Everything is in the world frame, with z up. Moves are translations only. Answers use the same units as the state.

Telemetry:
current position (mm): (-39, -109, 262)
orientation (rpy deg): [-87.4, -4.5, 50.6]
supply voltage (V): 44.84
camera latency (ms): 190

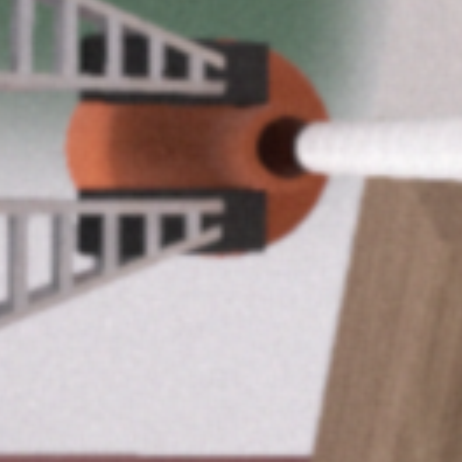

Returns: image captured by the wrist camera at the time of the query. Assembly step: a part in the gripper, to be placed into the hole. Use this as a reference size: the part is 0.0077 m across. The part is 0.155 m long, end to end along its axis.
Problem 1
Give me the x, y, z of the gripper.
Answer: (-39, -109, 262)
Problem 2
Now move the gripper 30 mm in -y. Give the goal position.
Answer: (-39, -139, 262)
